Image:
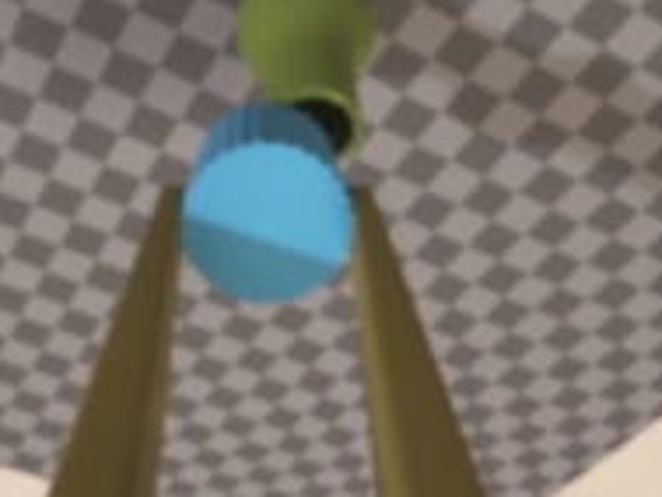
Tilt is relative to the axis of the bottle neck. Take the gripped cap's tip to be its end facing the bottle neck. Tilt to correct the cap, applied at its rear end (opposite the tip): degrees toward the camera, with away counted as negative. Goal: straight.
-22°
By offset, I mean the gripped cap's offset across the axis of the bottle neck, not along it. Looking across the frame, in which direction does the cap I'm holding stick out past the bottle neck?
To the left.
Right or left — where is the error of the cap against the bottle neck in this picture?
Left
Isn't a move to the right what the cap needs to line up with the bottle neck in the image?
Yes
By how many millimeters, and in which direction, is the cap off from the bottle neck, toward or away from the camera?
4 mm away from the camera
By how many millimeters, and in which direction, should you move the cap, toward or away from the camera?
4 mm toward the camera
